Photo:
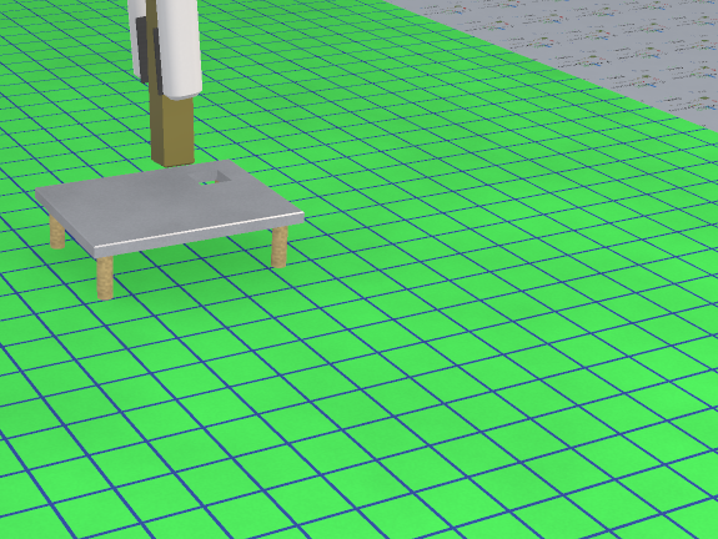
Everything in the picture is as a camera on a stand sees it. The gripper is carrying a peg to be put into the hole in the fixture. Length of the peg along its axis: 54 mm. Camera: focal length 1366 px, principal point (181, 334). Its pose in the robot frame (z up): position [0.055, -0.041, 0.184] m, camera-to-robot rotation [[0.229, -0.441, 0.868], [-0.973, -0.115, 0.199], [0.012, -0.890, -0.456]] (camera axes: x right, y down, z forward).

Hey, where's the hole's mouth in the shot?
(209, 177)
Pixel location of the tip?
(172, 162)
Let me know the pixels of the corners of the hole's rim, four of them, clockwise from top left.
(186, 174), (217, 169), (232, 180), (201, 185)
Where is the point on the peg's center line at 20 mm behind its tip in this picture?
(171, 103)
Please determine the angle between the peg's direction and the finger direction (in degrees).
8 degrees
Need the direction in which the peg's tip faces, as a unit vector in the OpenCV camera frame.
[0.03, 0.93, 0.37]
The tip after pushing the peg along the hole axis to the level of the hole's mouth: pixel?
(172, 182)
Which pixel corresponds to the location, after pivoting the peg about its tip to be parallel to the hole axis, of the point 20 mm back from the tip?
(173, 104)
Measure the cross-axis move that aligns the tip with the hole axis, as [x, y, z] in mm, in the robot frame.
[8.1, -10.9, 0.0]
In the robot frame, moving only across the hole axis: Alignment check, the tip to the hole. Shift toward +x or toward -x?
+x
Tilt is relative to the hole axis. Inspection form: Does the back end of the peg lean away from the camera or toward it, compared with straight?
The back end leans 5° away from the camera.
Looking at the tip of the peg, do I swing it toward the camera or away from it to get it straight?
Away
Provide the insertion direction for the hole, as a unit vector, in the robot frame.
[0.00, 0.00, -1.00]
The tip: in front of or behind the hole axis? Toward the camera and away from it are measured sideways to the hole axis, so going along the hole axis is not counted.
In front
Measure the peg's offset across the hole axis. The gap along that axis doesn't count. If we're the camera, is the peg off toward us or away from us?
toward us
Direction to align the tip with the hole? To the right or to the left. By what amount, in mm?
Right, 12 mm
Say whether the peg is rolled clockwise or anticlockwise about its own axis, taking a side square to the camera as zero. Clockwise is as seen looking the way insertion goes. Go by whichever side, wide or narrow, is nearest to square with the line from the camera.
Anticlockwise
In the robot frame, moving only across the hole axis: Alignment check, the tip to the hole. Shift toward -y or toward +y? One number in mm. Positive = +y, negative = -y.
-11
